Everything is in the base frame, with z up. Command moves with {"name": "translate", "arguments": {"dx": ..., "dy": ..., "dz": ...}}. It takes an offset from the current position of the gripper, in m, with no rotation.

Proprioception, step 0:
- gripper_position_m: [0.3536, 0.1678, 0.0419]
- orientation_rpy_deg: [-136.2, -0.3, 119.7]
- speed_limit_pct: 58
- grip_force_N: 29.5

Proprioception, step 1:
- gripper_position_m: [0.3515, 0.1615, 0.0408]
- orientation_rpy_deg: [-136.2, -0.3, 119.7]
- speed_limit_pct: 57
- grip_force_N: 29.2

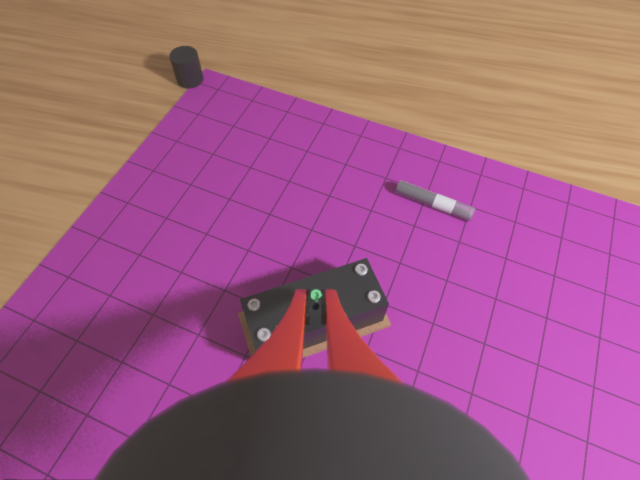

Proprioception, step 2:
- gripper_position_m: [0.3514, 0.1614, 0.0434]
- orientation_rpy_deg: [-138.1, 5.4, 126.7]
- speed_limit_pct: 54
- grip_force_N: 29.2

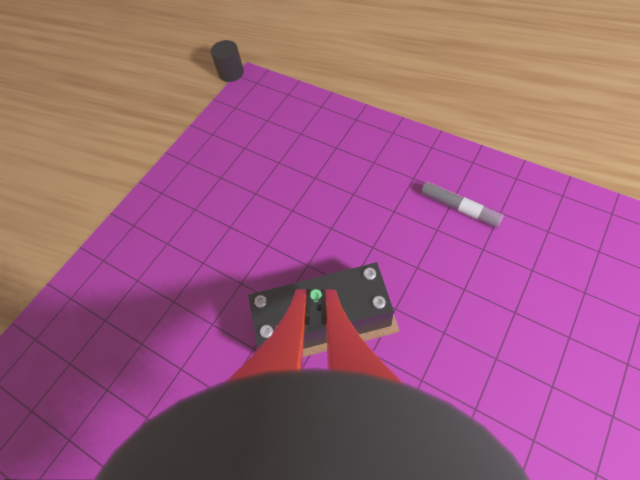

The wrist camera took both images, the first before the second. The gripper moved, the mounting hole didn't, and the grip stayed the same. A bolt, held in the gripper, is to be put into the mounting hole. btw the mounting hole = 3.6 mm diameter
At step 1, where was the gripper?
[0.3515, 0.1615, 0.0408]

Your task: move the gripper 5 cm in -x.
{"name": "translate", "arguments": {"dx": -0.0500, "dy": 0.0000, "dz": 0.0000}}

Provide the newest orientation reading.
[-138.1, 5.4, 126.7]
